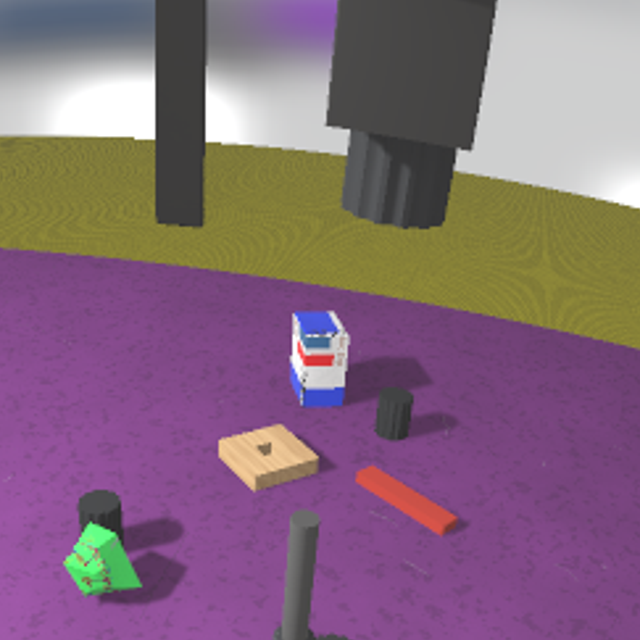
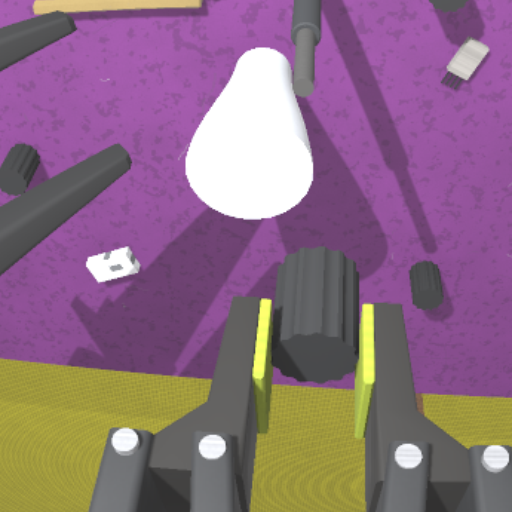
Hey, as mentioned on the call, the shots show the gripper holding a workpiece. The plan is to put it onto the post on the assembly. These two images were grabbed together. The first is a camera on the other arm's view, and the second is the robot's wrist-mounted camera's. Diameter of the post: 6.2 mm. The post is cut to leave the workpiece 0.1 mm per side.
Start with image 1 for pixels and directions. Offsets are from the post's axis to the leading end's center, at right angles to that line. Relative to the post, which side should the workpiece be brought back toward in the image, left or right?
Left
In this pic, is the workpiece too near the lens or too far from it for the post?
Too far
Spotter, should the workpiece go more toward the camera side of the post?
Yes
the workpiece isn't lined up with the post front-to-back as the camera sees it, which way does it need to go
forward, toward the camera
